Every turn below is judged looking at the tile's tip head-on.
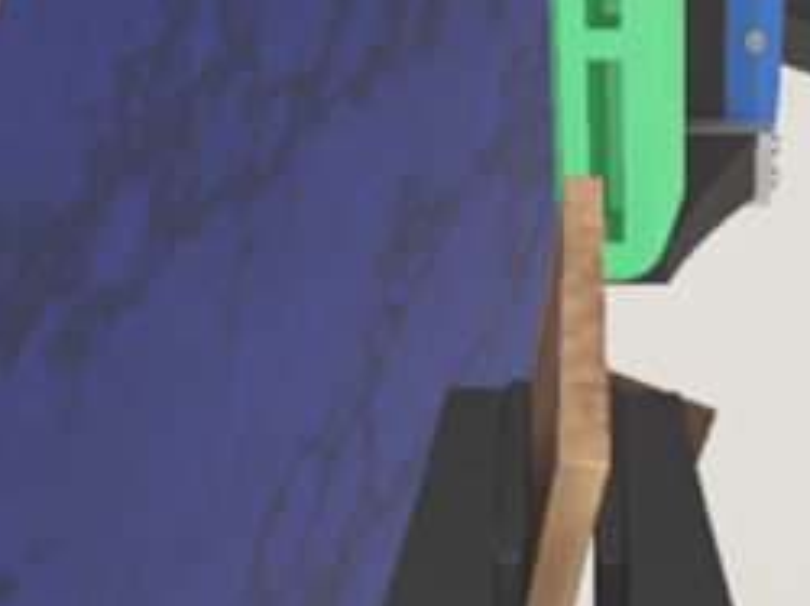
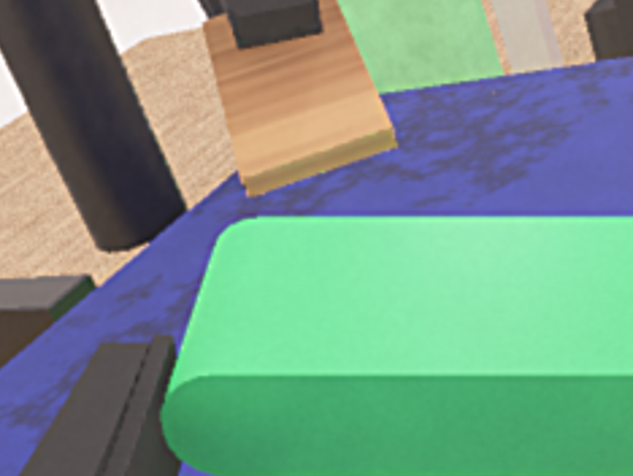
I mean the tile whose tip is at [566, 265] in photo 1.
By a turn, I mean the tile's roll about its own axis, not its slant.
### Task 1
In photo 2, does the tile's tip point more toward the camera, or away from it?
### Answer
toward
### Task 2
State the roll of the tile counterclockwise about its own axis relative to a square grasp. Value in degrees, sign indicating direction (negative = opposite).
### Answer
+8
